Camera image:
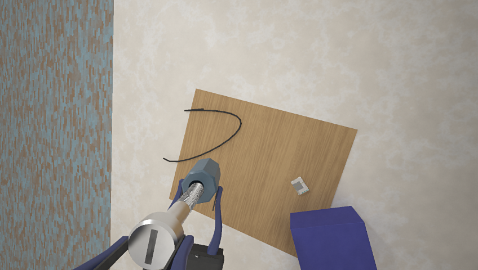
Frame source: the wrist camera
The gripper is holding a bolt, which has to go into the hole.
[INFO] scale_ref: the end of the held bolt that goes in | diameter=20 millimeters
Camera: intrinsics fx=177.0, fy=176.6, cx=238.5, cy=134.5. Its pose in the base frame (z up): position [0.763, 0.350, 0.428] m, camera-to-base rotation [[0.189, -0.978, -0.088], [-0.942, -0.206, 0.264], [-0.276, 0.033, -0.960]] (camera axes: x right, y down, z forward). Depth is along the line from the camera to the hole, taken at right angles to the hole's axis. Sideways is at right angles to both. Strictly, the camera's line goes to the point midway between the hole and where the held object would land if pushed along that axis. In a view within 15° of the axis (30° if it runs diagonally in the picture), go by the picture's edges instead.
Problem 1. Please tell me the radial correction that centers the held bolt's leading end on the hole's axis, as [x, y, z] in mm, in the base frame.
[1.5, 2.0, 0.7]
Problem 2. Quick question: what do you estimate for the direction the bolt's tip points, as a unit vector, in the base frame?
[-0.04, 0.23, -0.97]
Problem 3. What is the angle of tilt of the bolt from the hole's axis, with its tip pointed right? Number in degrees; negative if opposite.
5
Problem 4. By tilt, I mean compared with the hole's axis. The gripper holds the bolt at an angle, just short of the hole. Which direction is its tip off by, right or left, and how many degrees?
Right, 5 degrees
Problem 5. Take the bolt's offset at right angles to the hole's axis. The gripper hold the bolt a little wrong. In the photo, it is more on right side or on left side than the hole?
Right side
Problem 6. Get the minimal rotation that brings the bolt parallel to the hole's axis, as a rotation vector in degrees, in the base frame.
[5, -2, -1]
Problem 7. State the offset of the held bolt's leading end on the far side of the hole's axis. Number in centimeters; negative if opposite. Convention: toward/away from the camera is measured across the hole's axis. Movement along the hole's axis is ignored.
0.08
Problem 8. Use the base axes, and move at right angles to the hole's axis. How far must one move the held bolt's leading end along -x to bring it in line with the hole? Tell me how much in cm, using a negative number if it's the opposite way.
-0.15
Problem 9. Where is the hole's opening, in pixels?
(196, 187)
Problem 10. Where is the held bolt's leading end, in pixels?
(197, 189)
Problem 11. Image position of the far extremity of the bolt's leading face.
(194, 194)
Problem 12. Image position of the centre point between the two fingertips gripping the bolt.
(158, 238)
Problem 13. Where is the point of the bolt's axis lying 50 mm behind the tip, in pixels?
(185, 204)
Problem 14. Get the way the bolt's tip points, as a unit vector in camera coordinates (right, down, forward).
[0.04, -0.04, 1.00]
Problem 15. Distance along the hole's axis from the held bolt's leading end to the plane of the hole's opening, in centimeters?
Unclear at this size: about 0.00 to 1.40 cm. A closer look would help.
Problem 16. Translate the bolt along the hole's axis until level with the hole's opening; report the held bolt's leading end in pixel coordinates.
(197, 188)
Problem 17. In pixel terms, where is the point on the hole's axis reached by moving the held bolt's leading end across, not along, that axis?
(196, 188)
